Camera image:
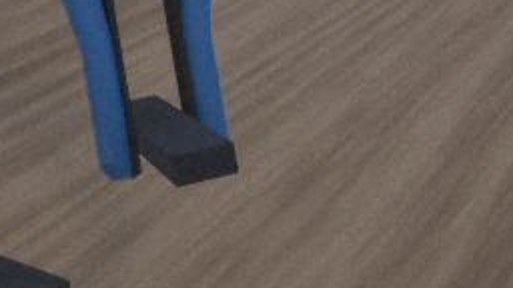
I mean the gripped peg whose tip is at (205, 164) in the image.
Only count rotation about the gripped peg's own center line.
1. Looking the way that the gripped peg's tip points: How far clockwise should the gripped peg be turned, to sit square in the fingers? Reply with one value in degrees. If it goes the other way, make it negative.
-4
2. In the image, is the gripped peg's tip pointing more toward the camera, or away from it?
toward
